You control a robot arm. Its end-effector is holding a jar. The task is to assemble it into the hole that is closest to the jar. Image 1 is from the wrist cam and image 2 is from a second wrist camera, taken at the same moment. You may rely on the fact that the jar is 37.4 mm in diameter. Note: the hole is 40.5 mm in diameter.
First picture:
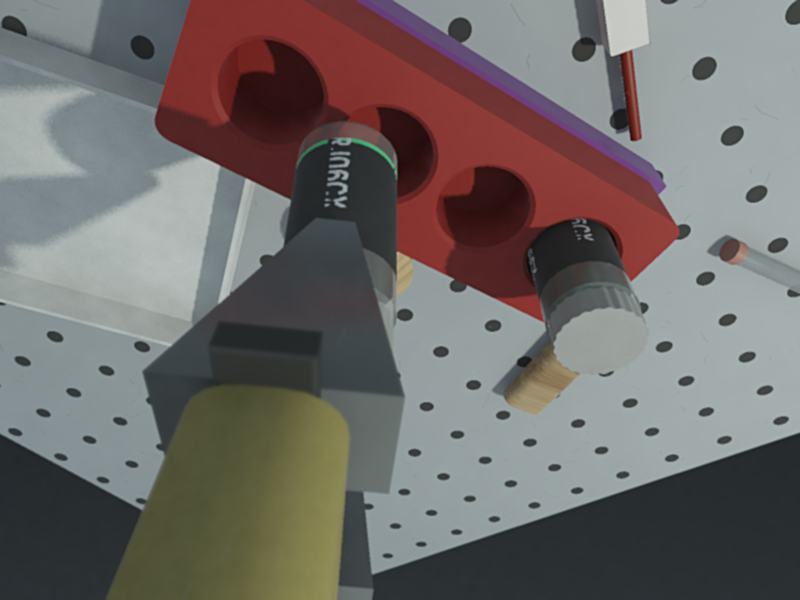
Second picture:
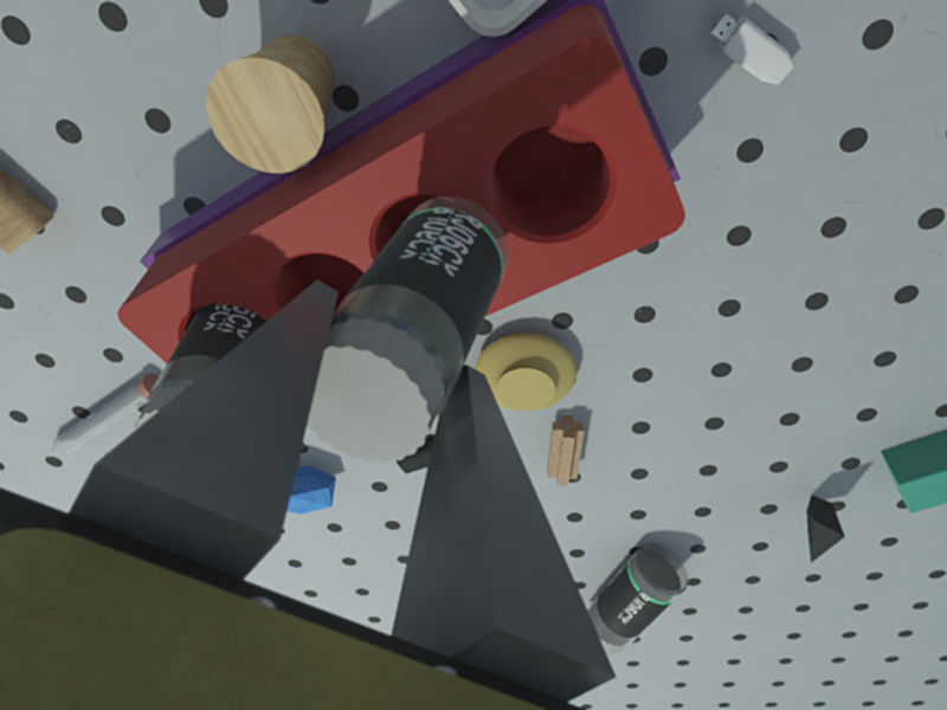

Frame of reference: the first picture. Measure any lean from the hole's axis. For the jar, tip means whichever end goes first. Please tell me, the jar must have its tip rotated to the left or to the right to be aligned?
To the right.
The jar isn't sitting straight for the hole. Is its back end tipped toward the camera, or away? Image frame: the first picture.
Away
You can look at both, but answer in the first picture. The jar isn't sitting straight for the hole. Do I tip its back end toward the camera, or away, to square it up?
Toward
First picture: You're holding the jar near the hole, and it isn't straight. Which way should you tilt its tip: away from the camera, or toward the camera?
away
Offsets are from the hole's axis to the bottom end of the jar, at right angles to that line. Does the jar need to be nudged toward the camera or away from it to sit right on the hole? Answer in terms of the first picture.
Away from it
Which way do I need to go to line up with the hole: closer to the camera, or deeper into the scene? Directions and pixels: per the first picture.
Deeper into the scene.
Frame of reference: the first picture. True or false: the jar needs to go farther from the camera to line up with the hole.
True
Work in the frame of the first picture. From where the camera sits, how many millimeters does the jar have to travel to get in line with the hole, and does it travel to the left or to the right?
13.5 mm, to the right
